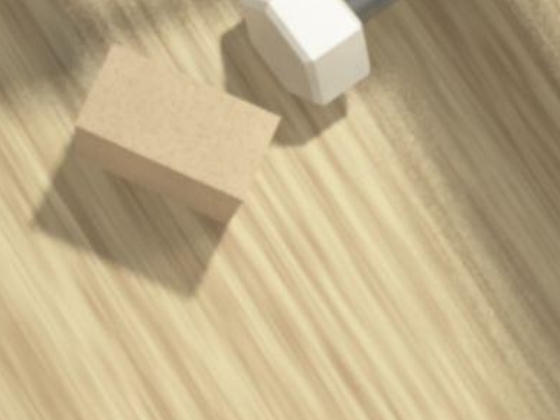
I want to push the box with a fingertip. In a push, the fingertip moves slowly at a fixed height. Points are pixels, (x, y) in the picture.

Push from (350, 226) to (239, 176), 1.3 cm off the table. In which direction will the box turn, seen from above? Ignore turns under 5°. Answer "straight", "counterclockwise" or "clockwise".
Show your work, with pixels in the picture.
In the picture, it goes mostly left.
The center of mass is at (172, 137). Projected to the push's height, it's at (170, 147).
The push's line passes through the center of mass.
Pushing left, through the center of mass, slides it with almost no turn.
Answer: straight
